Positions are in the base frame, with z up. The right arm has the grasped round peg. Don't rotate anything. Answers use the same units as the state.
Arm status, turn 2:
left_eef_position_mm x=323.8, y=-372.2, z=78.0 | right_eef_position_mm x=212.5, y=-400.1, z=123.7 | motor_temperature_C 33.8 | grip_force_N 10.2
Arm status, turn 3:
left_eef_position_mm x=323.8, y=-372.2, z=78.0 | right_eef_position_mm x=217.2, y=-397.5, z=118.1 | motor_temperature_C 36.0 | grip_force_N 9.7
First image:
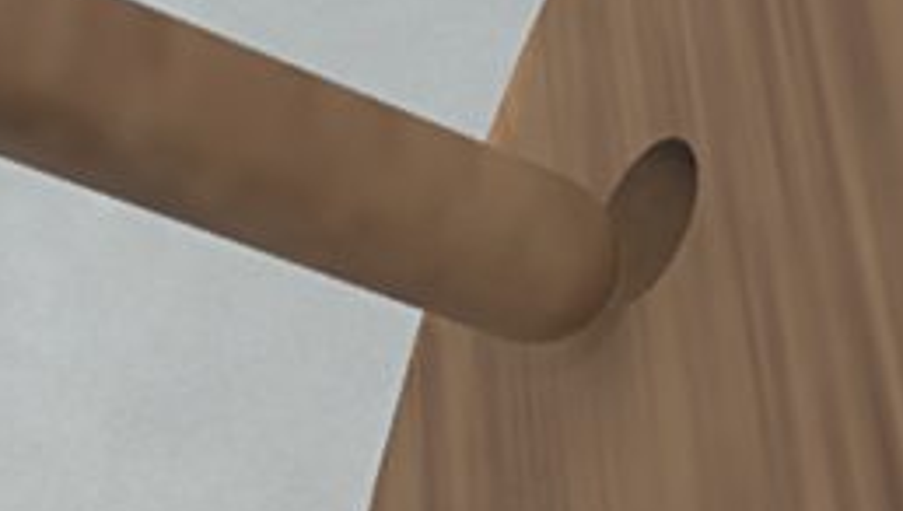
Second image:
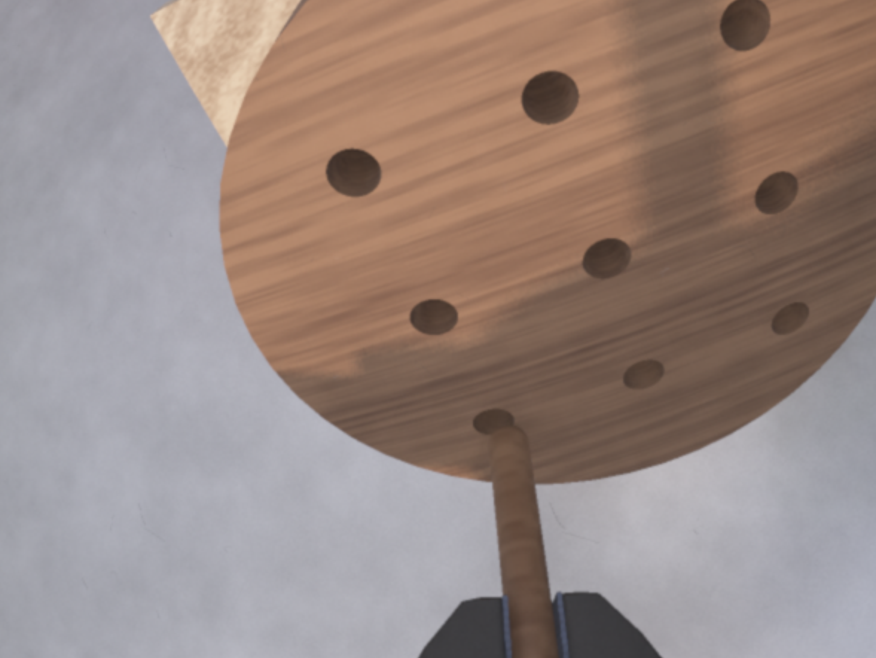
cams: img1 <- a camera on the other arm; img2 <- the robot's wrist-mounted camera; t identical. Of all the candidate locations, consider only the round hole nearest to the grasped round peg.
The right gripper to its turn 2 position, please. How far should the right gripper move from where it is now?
x=-4.7, y=-2.6, z=5.6

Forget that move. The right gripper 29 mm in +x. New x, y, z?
x=246.2, y=-397.5, z=118.1
